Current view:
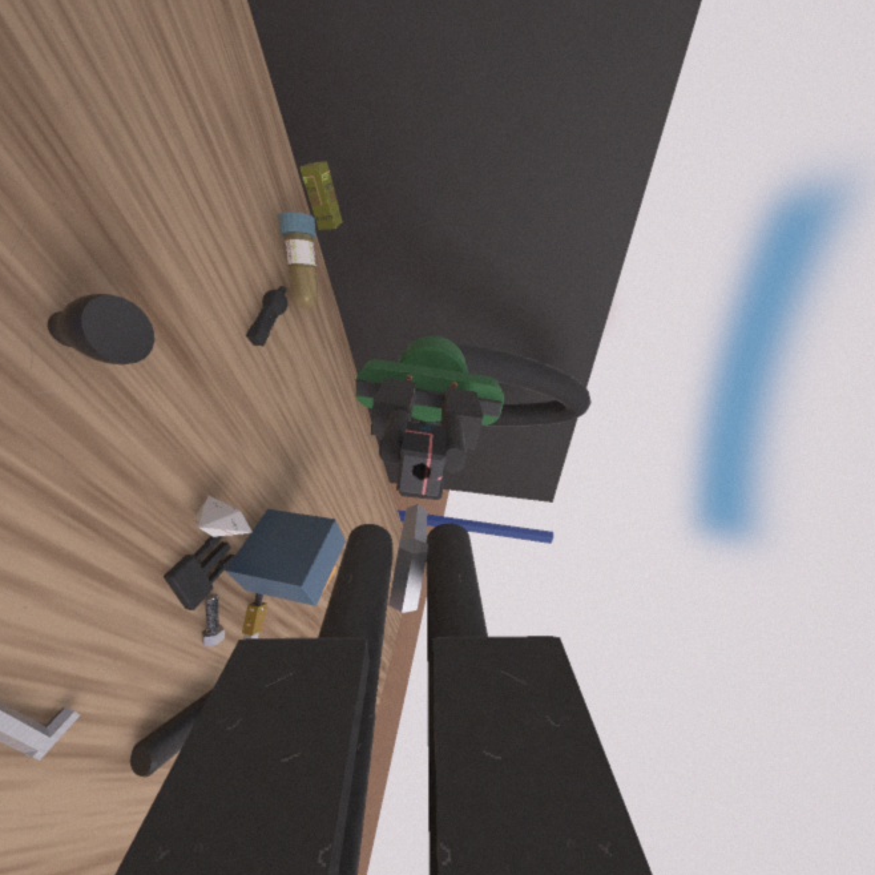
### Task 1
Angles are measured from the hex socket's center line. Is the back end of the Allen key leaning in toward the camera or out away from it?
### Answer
toward
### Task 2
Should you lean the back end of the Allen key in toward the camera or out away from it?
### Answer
away
